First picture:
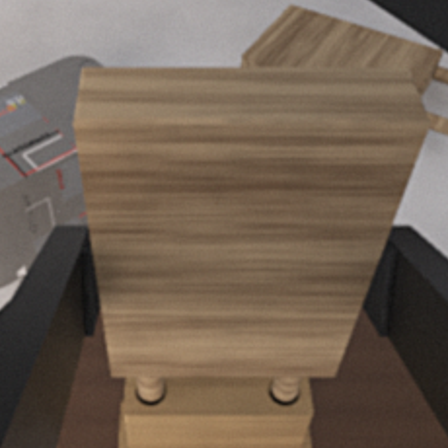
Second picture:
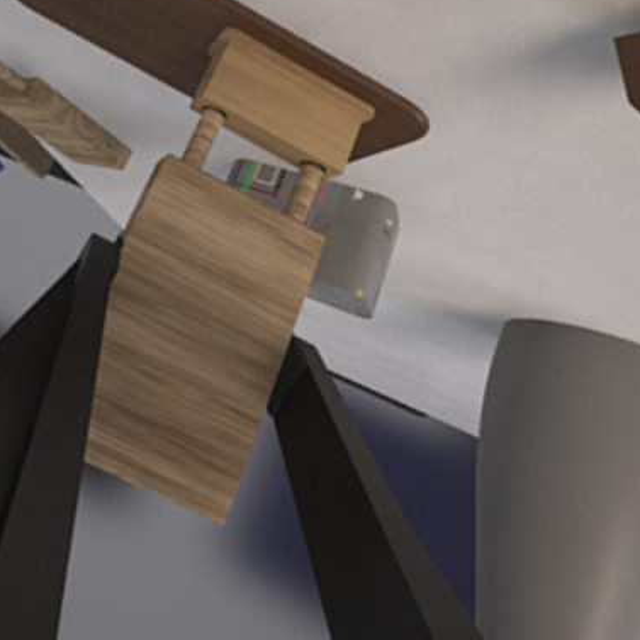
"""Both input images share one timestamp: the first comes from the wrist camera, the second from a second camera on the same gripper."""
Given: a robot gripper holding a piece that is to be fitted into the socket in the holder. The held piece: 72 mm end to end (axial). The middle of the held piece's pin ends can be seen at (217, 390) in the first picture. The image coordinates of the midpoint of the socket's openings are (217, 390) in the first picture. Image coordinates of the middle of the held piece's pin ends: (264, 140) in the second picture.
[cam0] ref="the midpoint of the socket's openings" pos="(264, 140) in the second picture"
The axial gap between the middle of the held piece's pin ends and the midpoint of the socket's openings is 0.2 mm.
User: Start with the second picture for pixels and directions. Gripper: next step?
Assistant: It's lined up and straight, so push it straight in.
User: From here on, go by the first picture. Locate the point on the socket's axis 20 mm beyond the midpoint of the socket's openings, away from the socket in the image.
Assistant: (223, 336)
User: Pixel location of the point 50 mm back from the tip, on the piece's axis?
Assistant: (235, 220)
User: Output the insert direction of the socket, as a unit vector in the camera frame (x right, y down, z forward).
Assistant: [0.00, 0.67, 0.74]
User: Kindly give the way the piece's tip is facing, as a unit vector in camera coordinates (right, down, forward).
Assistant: [0.00, 0.67, 0.74]
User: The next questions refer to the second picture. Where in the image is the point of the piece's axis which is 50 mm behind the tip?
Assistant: (172, 358)
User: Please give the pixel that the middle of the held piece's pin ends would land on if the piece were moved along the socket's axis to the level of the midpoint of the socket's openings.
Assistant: (264, 140)
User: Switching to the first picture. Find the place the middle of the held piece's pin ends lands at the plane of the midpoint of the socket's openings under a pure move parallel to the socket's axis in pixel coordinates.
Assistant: (217, 390)
